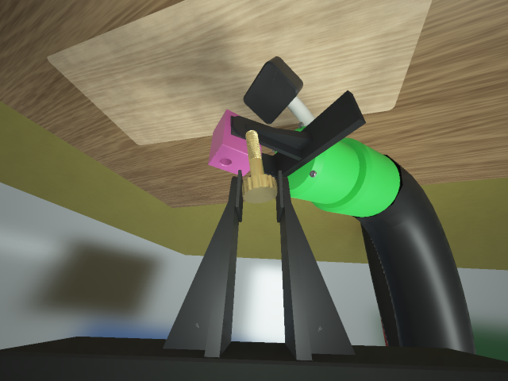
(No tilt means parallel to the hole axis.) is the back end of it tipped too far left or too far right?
right
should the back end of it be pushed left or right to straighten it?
left
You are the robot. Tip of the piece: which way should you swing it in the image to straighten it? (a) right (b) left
a
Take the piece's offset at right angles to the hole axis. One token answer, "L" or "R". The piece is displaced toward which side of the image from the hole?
R
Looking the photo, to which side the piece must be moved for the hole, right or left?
Left
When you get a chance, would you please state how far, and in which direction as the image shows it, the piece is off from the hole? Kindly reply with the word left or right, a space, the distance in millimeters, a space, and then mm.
right 12.9 mm
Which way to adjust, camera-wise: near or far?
Far.
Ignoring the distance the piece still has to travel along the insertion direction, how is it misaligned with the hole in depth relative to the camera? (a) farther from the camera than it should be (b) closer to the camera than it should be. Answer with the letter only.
b
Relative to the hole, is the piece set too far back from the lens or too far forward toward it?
Too far forward toward the lens, 27.7 mm.
